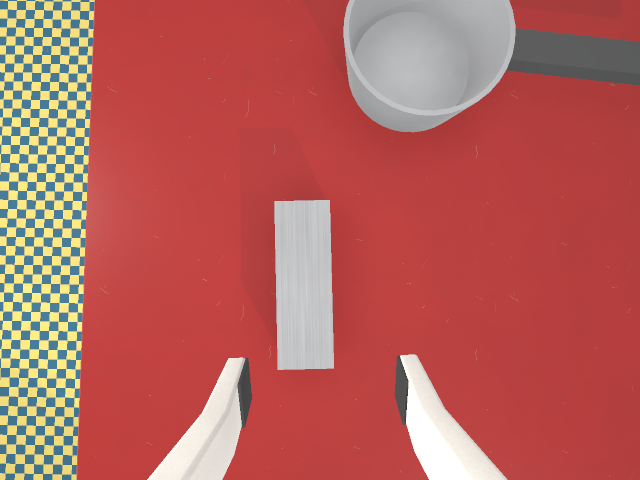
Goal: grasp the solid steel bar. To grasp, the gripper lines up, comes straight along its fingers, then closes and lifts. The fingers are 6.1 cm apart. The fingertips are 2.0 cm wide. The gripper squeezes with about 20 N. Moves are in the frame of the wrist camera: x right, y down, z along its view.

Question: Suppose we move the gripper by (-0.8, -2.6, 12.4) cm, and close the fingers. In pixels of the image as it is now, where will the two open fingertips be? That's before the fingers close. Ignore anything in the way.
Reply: (271, 281) and (350, 280)

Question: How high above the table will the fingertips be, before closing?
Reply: 1.4 cm

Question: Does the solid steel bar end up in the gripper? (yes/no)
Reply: yes

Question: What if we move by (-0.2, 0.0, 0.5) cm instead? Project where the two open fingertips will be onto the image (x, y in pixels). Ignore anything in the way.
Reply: (248, 373) and (389, 371)

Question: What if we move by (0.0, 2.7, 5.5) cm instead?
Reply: (269, 387) and (375, 385)

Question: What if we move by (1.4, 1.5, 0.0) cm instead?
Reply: (284, 413) and (429, 410)
